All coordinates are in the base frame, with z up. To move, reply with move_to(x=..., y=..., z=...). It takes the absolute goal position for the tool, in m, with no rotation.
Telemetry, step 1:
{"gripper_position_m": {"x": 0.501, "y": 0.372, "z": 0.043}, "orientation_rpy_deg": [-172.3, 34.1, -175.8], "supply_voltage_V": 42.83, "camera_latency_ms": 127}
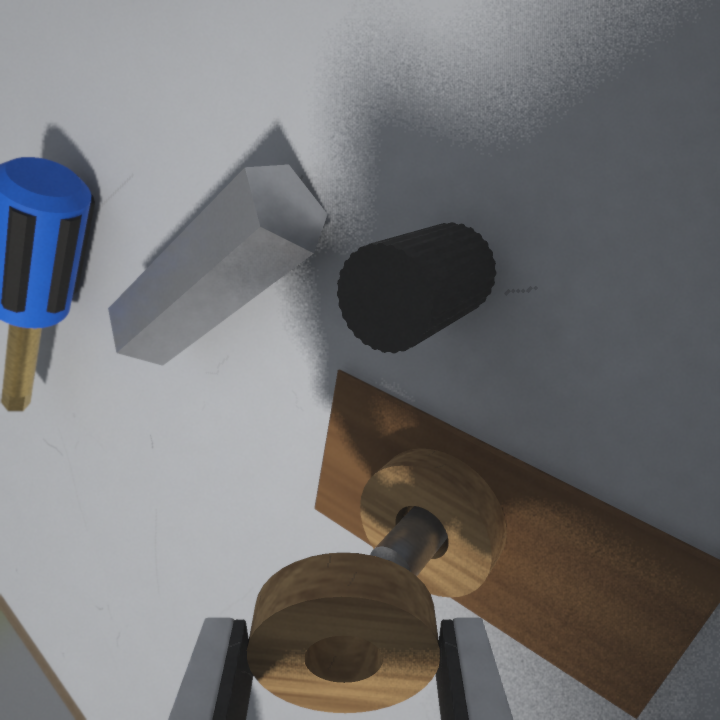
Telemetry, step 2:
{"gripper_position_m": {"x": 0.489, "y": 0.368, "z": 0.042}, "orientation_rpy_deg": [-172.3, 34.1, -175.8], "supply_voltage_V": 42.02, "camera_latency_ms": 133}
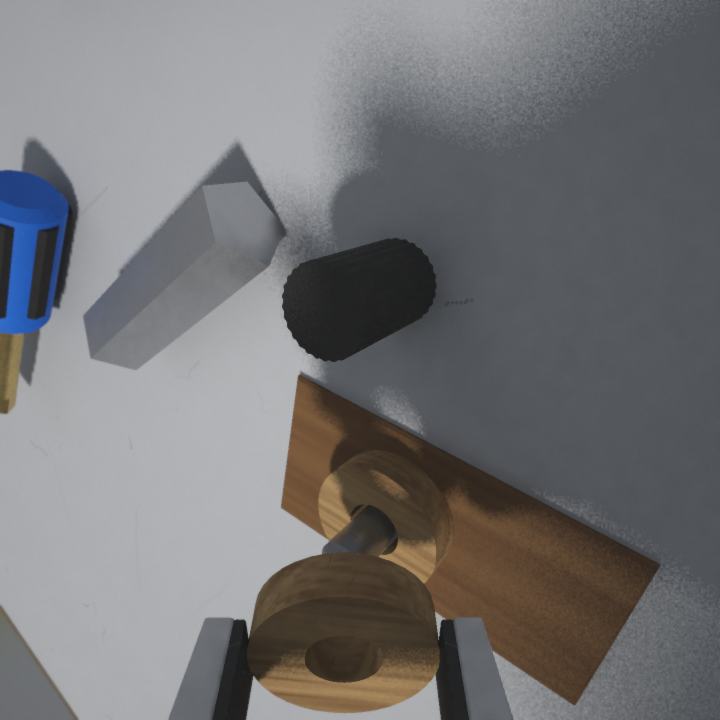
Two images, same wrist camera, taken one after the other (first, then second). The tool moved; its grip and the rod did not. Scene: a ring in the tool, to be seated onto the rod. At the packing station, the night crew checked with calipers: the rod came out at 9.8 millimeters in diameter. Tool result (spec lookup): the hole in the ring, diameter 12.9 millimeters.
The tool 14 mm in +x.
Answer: move_to(x=0.503, y=0.368, z=0.042)
